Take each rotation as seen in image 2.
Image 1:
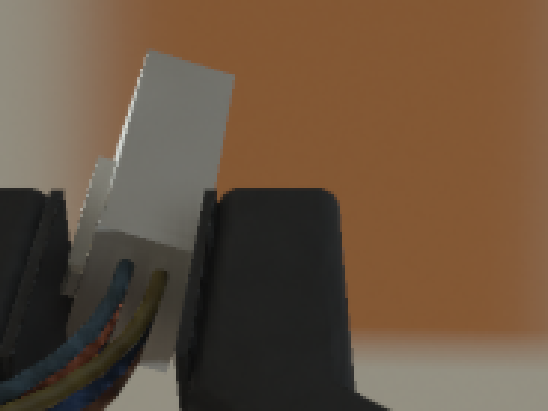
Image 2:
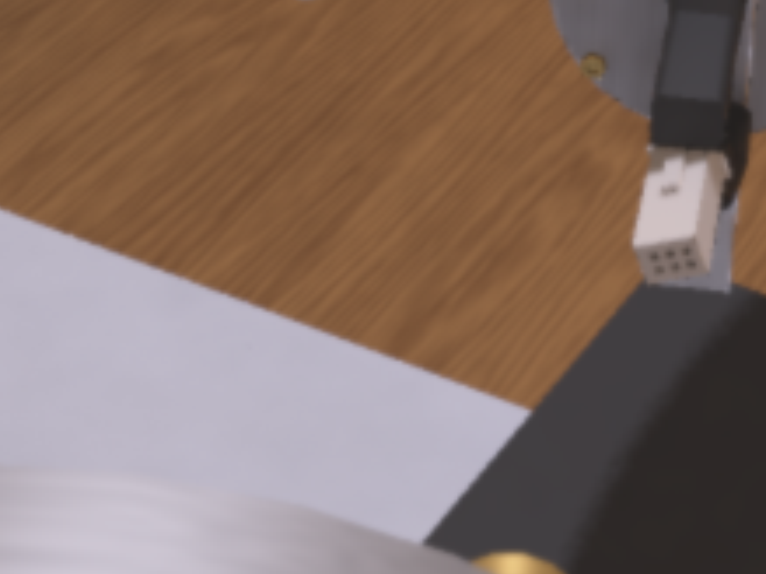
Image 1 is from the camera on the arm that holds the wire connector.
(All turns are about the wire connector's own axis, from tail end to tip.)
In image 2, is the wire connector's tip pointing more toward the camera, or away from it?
toward
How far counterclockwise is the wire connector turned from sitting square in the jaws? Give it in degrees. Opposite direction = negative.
20
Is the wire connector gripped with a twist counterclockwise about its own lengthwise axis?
yes
